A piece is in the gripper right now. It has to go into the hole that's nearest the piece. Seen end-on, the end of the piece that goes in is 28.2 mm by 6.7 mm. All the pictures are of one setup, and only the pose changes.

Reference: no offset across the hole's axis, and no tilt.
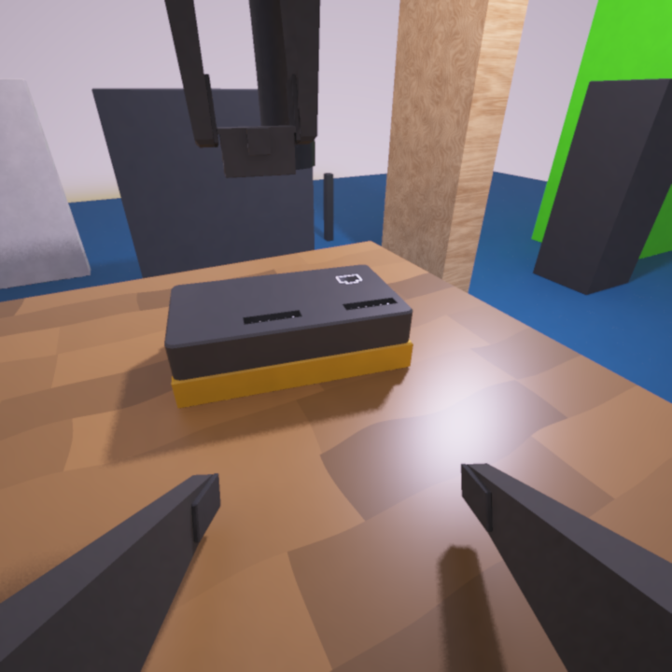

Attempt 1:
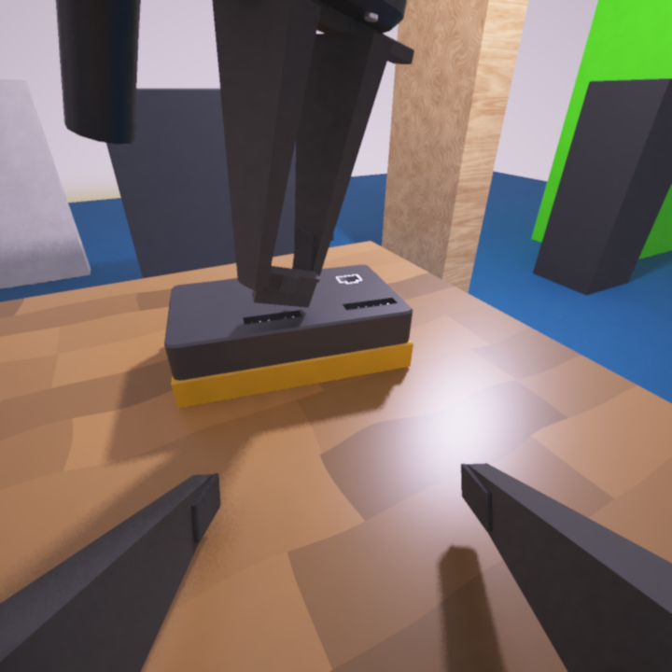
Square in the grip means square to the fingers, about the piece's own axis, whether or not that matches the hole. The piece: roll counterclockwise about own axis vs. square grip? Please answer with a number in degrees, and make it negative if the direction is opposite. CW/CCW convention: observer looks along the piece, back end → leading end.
-29
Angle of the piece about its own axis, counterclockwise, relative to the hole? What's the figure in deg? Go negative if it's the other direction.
2
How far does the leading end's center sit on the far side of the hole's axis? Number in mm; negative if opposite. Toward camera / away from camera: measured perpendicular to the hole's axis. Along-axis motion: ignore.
3.6
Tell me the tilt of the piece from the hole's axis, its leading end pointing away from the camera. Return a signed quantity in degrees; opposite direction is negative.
7
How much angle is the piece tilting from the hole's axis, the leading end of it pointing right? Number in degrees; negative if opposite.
-17
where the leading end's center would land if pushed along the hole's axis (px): (281, 313)

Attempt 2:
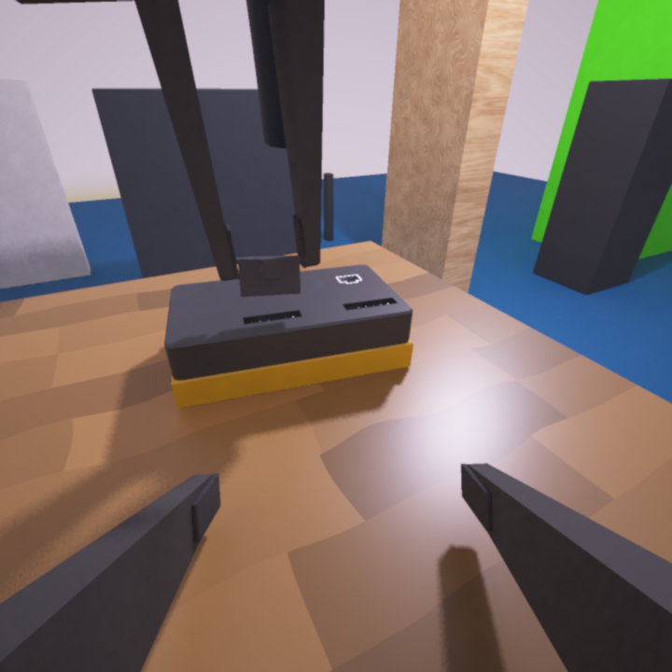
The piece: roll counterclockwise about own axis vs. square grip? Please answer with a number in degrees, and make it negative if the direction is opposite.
0
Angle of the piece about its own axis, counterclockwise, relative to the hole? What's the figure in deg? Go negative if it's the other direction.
-2
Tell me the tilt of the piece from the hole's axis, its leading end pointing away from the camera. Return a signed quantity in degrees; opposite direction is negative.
-11
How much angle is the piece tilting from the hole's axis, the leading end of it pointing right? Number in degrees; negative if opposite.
-2
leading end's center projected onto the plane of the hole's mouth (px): (272, 317)
